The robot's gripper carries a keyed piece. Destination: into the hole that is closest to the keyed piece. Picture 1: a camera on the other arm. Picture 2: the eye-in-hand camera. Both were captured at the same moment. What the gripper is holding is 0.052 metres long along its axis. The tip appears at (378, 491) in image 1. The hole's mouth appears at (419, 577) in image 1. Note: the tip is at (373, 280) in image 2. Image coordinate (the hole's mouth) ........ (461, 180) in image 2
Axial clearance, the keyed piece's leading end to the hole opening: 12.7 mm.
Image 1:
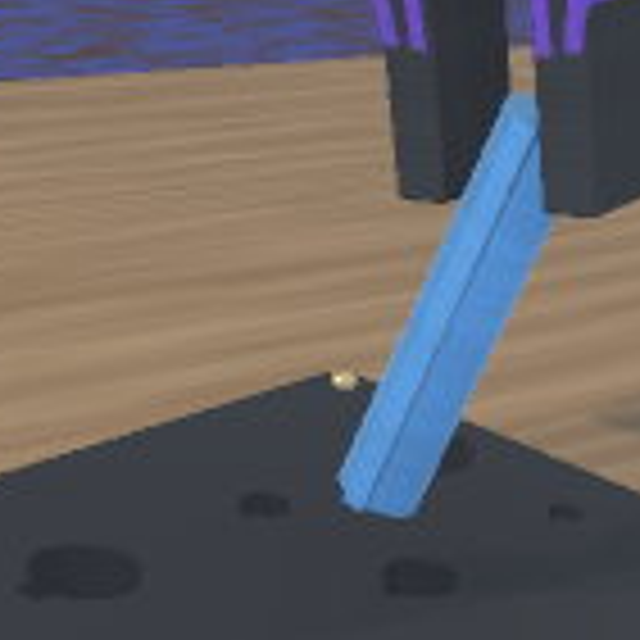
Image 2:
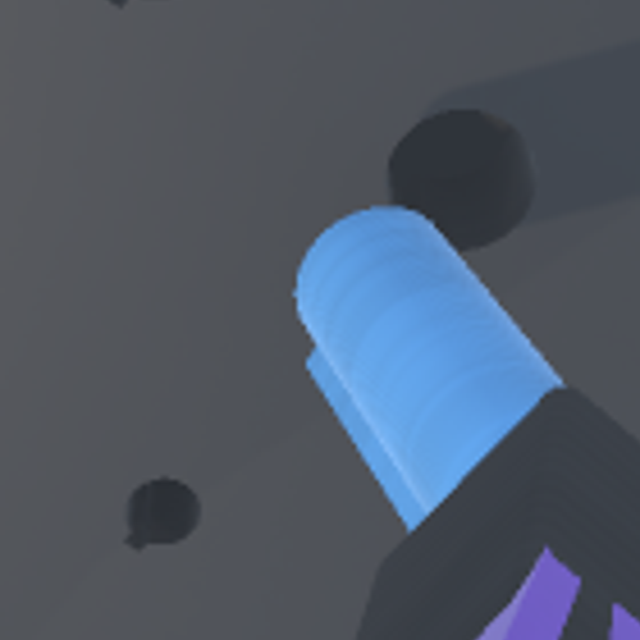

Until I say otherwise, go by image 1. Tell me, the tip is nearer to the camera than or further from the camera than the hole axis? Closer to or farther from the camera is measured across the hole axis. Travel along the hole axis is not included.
Nearer
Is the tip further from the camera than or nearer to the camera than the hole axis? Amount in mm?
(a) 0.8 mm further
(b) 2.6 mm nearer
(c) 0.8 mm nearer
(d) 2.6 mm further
b
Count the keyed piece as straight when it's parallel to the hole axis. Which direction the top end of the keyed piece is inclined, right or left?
It is inclined to the right.
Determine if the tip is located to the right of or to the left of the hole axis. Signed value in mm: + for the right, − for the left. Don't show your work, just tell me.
-6.8
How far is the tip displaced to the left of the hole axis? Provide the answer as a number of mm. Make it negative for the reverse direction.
6.8
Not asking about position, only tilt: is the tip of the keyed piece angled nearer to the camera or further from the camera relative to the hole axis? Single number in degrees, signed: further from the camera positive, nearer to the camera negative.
3
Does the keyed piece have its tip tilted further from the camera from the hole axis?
Yes
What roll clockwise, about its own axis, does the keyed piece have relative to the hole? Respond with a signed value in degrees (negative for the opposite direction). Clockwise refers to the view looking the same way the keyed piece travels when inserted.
-11
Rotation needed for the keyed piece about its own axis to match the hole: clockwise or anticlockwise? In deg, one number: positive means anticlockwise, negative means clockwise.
-11
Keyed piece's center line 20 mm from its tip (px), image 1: (439, 359)
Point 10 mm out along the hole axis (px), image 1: (428, 509)
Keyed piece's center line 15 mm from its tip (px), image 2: (452, 387)
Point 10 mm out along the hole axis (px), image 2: (474, 233)
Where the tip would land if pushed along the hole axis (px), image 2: (365, 210)
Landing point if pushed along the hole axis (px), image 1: (367, 579)
